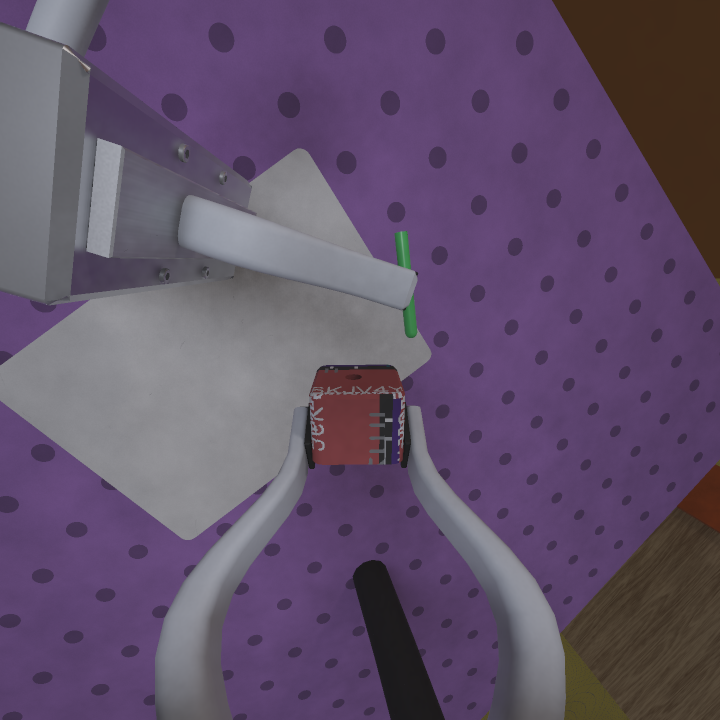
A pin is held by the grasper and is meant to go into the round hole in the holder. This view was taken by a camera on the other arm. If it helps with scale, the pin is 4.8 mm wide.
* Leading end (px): [411, 338]
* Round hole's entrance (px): [353, 376]
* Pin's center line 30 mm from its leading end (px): [403, 259]
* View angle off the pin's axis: 81 deg
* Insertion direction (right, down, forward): [0.01, 0.95, 0.30]
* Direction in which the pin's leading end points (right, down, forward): [0.13, 0.97, 0.22]
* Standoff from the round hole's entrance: 5.1 mm
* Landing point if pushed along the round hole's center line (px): [411, 350]
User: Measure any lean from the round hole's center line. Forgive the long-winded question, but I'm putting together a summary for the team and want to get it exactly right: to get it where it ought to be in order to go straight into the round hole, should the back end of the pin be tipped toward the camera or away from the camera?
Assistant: Toward
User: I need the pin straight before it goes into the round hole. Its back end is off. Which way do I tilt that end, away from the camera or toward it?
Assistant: Toward the camera.
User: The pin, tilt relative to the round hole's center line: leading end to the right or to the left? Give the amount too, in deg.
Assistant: Right, 8 deg
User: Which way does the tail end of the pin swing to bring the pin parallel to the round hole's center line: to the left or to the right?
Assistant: Right
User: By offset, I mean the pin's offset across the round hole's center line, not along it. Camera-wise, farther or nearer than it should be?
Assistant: Farther
